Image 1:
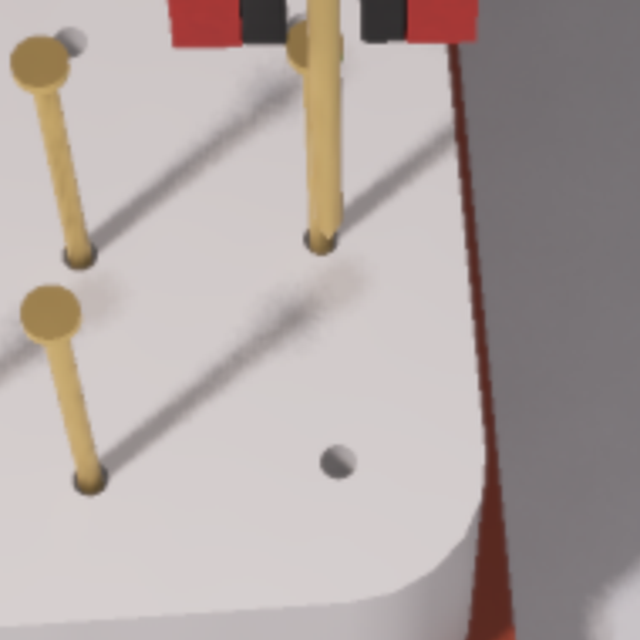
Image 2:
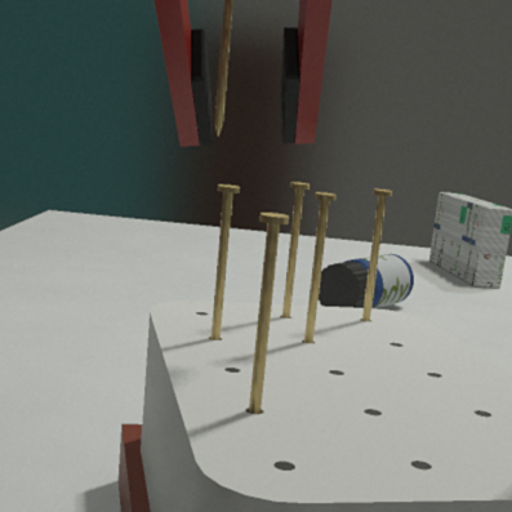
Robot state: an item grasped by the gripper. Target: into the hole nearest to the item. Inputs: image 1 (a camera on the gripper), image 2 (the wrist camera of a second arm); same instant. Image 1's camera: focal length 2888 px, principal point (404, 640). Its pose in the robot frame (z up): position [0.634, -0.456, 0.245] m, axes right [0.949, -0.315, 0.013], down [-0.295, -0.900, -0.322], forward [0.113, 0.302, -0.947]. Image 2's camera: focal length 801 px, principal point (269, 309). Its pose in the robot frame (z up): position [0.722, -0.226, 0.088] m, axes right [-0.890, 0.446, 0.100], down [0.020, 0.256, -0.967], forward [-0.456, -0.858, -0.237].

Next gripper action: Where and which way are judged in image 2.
It's lined up and straight, so slide it straight in.
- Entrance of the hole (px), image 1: (338, 462)
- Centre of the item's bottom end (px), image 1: (328, 236)
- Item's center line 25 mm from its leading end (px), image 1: (323, 27)
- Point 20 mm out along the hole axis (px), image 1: (335, 350)
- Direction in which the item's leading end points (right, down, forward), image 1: [-0.01, 0.32, 0.95]
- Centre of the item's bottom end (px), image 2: (217, 136)
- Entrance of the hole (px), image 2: (201, 313)
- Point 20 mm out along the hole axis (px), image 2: (209, 219)
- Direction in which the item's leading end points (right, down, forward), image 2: [-0.10, 0.97, 0.24]
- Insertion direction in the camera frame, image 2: [-0.10, 0.97, 0.24]
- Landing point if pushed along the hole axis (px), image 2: (203, 313)
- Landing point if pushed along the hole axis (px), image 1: (334, 462)
